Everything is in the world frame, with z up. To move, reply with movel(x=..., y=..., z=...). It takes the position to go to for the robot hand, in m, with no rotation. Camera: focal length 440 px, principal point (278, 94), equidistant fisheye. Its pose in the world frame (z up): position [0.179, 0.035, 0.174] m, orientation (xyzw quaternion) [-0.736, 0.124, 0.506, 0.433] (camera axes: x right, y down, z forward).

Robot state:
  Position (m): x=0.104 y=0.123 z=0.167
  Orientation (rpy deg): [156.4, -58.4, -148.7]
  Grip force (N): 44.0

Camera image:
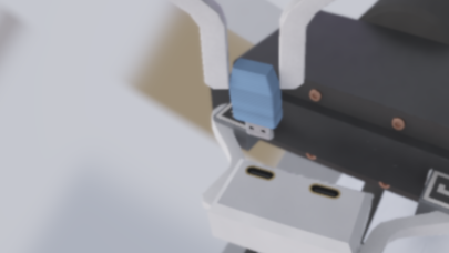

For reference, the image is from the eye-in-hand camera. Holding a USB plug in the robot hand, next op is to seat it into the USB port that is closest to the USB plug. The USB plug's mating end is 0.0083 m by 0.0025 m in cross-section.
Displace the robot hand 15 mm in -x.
movel(x=0.089, y=0.123, z=0.167)
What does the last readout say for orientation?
[156.4, -58.4, -148.7]
